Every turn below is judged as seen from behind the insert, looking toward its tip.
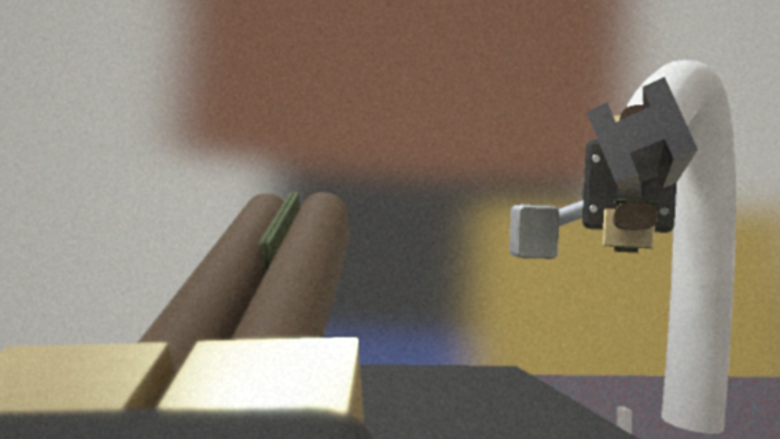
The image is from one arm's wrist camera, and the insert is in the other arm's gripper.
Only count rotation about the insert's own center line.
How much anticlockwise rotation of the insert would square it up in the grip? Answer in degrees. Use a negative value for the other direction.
24

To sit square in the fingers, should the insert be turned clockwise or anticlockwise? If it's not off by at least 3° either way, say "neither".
anticlockwise
